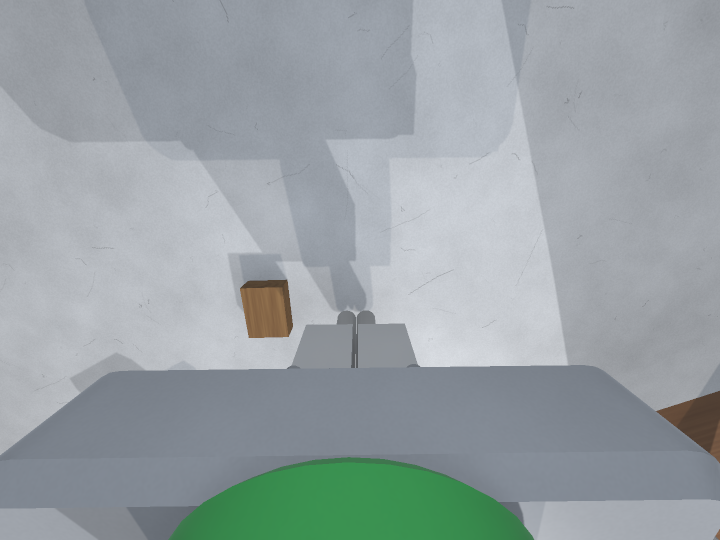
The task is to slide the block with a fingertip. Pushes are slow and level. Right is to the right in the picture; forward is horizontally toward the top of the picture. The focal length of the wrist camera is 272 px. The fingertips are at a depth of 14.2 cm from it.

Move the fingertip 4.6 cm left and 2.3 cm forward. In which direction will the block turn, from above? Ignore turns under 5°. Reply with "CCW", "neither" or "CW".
CCW

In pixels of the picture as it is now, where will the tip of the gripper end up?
(263, 281)
